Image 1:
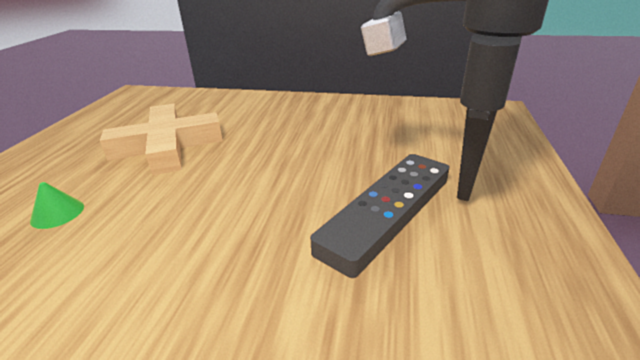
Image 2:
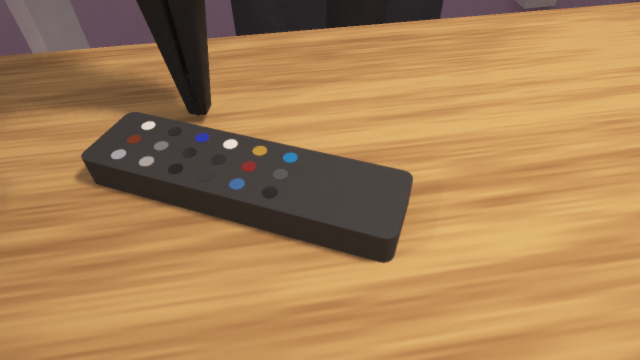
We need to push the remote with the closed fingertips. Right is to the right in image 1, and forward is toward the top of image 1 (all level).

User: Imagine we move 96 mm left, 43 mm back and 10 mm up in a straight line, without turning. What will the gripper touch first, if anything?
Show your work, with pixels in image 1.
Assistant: Path of the gripper's tip: [463, 197] to [355, 223]
Height above the table: 6 mm to 16 mm
After 40 mm, a finger hits the remote at [421, 195].
Answer: The remote
